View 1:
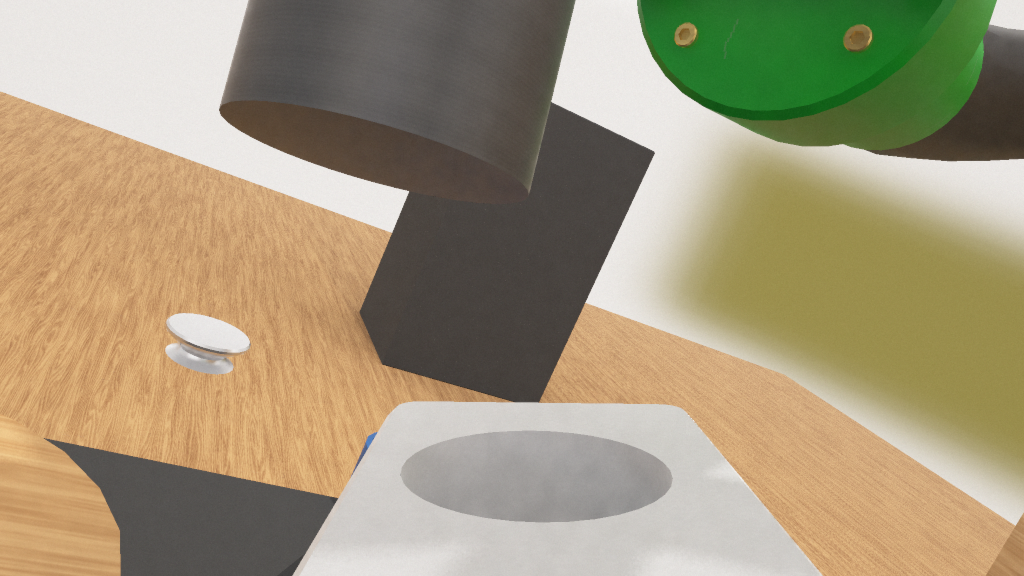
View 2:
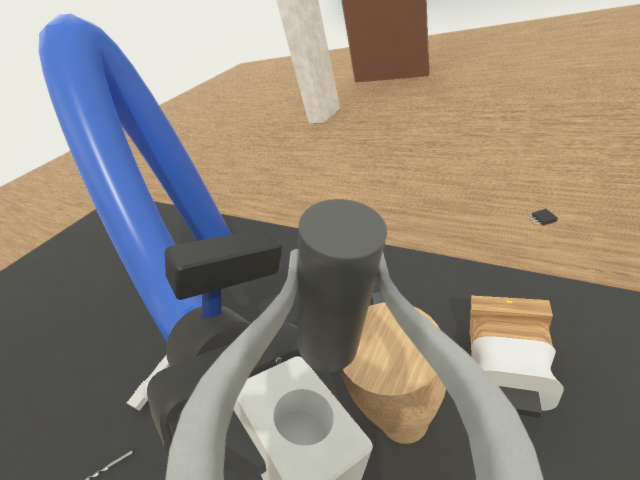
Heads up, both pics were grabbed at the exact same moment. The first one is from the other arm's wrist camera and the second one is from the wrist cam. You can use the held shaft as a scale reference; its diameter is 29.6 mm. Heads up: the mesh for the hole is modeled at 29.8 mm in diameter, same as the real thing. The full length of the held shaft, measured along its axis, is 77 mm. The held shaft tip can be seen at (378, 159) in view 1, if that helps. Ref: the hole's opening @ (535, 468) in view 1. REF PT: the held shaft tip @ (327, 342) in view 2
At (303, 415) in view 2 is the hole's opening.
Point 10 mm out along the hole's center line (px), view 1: (537, 380)
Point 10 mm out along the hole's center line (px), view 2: (306, 402)
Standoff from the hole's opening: 33.3 mm
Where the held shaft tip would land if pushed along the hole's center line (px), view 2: (319, 388)
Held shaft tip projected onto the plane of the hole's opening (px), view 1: (380, 495)

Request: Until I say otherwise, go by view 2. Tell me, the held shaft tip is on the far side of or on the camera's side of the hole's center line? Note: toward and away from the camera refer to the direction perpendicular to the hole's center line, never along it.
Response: Far side

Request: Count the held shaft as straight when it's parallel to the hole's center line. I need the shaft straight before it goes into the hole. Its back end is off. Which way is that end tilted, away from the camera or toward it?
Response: Toward the camera.

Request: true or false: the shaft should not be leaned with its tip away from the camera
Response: true

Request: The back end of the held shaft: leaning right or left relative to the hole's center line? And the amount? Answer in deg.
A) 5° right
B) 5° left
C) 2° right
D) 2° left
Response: D

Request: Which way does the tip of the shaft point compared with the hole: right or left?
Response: Right

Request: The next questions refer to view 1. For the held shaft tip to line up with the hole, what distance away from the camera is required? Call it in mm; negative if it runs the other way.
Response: +7.7

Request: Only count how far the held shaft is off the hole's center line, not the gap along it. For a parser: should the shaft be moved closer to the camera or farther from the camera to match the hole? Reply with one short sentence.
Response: It should be moved farther from the camera.
